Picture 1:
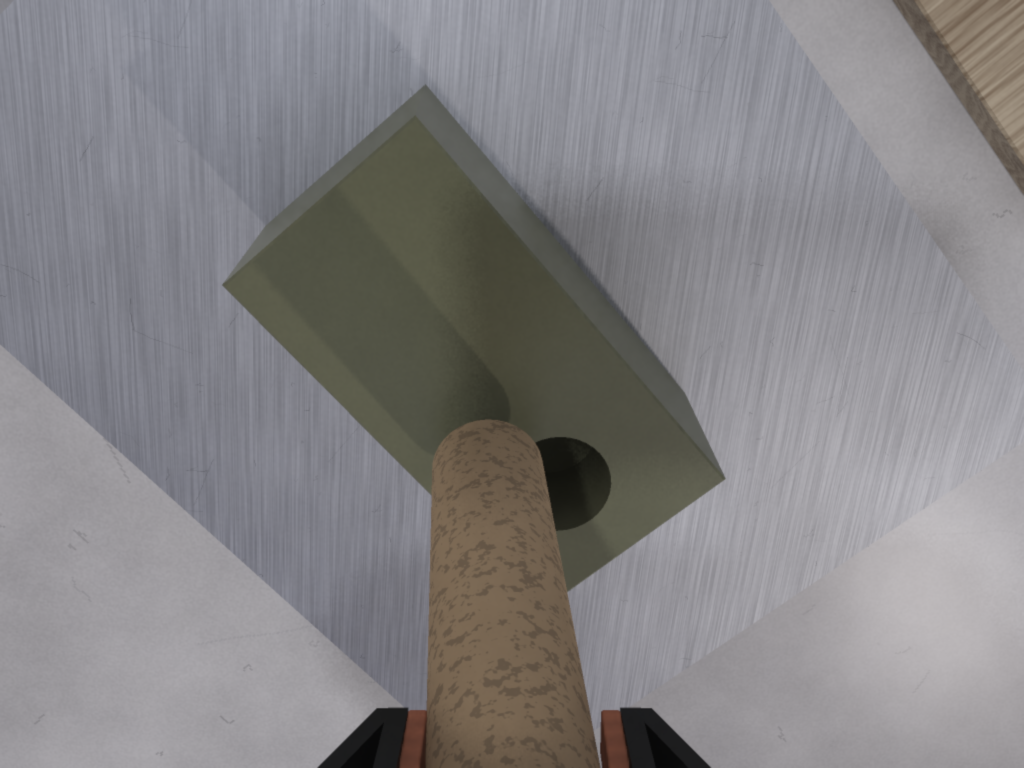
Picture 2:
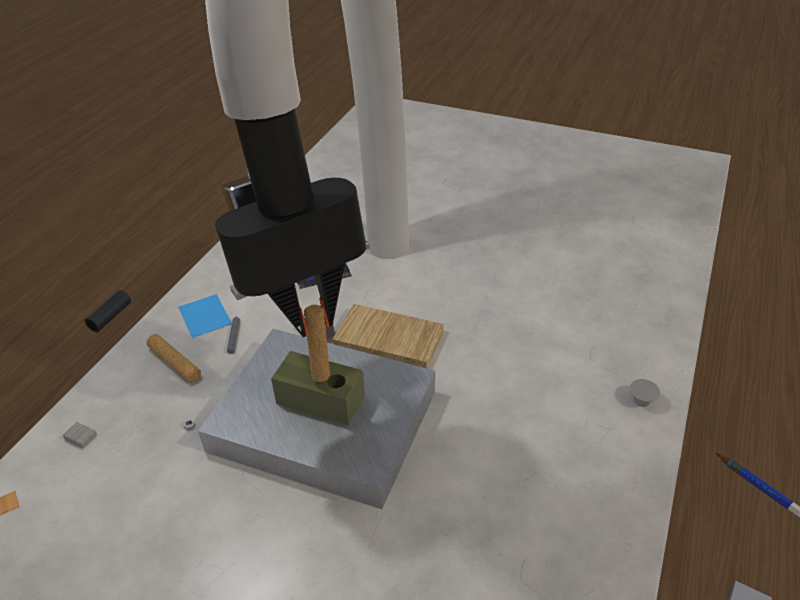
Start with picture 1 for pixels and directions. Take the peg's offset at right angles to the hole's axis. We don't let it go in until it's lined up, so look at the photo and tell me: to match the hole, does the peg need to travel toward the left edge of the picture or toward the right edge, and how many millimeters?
Toward the right edge, 11.0 mm
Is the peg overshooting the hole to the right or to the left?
left
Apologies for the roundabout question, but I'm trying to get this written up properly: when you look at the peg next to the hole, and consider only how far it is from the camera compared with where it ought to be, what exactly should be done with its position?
Move it farther from the camera
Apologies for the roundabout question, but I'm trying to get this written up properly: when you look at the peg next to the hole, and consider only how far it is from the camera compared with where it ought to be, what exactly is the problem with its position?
It's too close to the camera
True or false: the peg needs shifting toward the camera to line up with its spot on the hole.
False
